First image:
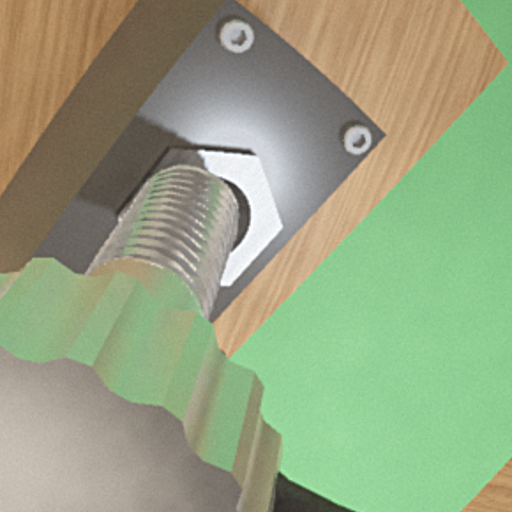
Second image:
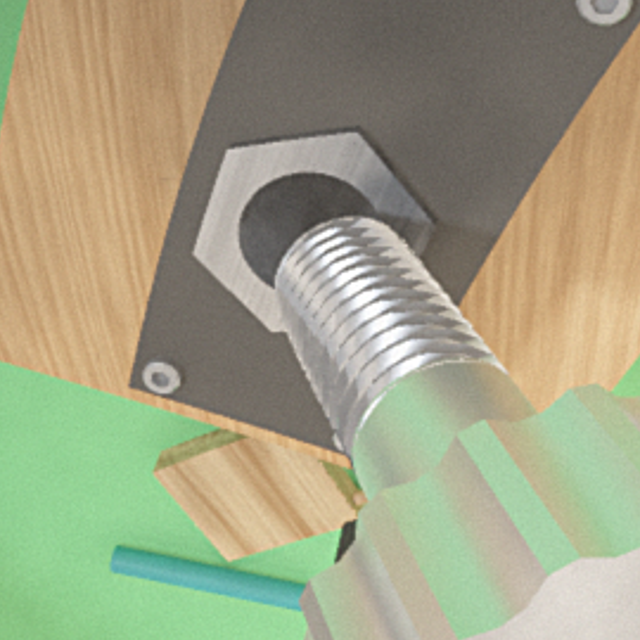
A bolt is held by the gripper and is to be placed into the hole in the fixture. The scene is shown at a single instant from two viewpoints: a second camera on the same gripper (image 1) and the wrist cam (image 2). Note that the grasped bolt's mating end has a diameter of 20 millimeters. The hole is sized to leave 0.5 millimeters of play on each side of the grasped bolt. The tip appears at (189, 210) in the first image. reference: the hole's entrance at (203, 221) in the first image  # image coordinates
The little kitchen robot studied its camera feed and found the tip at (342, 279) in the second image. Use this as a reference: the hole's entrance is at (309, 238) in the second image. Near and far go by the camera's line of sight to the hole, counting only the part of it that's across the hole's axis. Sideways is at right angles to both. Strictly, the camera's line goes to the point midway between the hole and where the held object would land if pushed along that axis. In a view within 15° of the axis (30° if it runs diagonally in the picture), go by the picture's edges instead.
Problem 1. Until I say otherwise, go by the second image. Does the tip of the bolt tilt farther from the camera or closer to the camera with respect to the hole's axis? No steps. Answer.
Farther

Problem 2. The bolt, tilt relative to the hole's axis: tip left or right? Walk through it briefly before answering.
Tip at (342, 279)
50 mm back along its center line: (478, 497)
If it were straight, that would be at (262, 553)
The difference has a component of 185.0 px right
At about 10.03 px/mm, that's 185.0 / 10.03 = 18.4 mm
Its tail end leans asin(18.4 / 50) = 22° that way, so its tip points left
Answer: Left

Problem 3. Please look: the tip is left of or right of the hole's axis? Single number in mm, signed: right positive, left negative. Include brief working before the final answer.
Tip at (342, 279), hole at (309, 238)
Gap along the axis ≈ 4.8 mm
Pushed straight in, it lands at (348, 262)
Its miss has a component of 44.6 px right
Scale that way ≈ 6.99 px/mm
Offset = 44.6 / 6.99 = 6.4 mm
Answer: 6.4

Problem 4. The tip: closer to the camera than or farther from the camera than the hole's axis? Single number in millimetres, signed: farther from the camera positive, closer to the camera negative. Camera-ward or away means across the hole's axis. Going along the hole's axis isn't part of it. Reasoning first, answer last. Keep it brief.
The second image: tip at (342, 279), hole at (309, 238)
The first image: tip at (189, 210), hole at (203, 221)
Let g be the gap along the axis, d the offset away from the second image's camera, and s the offset to the right in the second image
s ≈ 6.4 mm
In the second image it looks 3.7 mm out along the axis: 0.52 g + 0.85 d - 0.04 s = 3.7
In the first image it looks -3.1 mm out along the axis: 0.52 g - 0.36 d - 0.77 s = -3.1
Solving: g = 4.7 mm, d = 1.8 mm
Answer: 1.8

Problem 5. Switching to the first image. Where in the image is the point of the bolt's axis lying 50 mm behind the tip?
(118, 357)

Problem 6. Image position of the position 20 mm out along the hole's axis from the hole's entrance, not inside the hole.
(232, 271)

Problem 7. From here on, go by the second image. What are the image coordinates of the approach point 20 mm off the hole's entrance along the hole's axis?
(276, 317)

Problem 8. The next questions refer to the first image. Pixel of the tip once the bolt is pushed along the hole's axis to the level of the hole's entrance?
(183, 199)

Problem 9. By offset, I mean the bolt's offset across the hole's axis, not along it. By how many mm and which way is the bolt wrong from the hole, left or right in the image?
1.2 mm left

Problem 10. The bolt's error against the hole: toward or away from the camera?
Toward

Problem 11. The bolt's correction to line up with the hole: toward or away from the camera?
Away
